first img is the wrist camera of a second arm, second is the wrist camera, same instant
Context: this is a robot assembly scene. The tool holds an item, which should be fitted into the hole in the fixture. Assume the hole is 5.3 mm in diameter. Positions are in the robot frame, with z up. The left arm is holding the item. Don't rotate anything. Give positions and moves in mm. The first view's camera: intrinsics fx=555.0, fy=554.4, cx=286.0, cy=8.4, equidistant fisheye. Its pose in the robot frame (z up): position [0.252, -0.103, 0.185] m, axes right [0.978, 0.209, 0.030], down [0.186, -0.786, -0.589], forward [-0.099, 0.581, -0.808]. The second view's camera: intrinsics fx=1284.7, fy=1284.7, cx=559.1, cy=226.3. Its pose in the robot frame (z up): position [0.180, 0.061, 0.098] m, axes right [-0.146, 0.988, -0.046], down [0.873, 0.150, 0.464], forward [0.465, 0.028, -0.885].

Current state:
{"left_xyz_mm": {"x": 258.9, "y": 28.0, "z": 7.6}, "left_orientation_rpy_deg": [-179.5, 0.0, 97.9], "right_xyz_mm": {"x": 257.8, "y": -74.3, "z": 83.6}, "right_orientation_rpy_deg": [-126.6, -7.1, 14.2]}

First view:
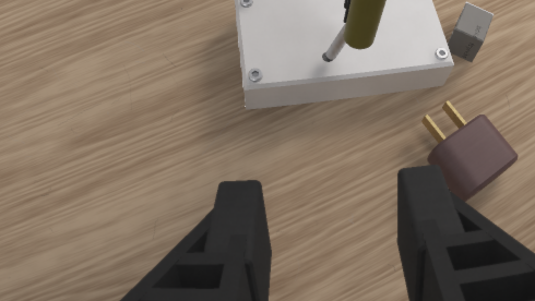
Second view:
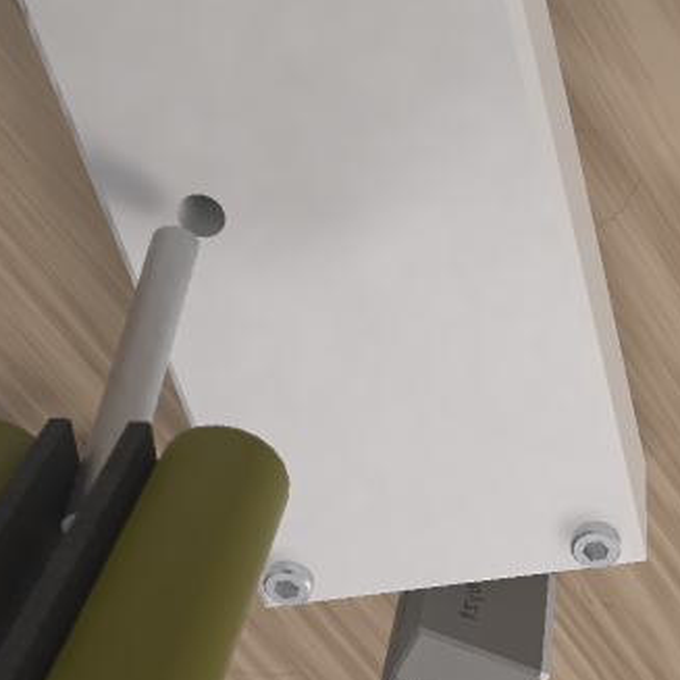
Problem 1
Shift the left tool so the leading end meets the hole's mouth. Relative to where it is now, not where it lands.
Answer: {"x": -1.1, "y": 1.4, "z": -4.4}
